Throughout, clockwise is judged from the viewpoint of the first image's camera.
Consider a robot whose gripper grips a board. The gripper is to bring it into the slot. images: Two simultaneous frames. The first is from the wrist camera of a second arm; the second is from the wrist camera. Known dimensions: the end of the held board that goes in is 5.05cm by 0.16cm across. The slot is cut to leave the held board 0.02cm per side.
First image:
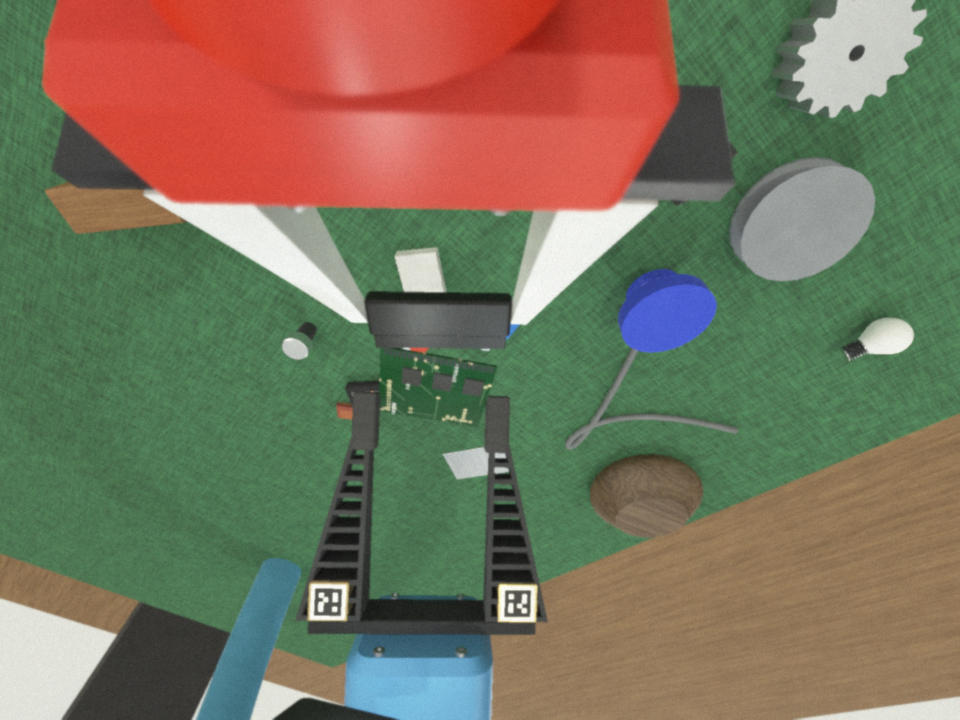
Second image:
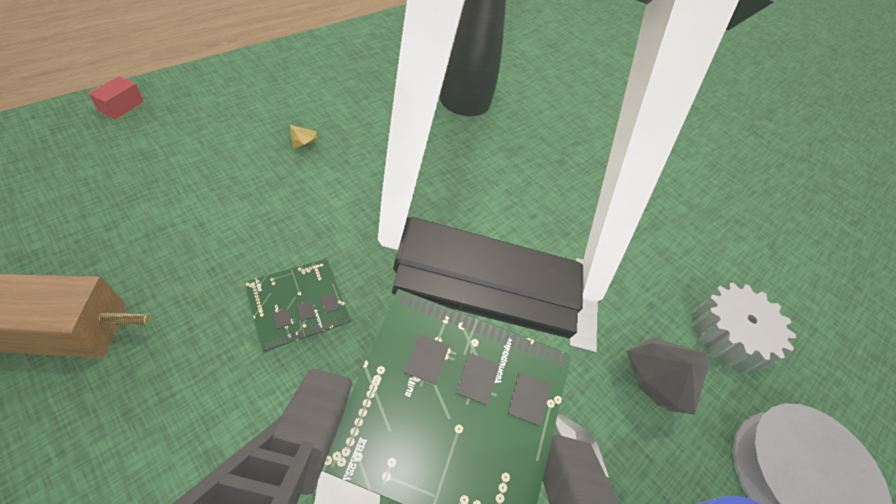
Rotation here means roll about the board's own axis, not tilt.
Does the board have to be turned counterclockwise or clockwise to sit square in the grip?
Counterclockwise
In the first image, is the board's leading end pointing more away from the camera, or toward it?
Toward
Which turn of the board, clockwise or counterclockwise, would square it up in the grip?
Counterclockwise
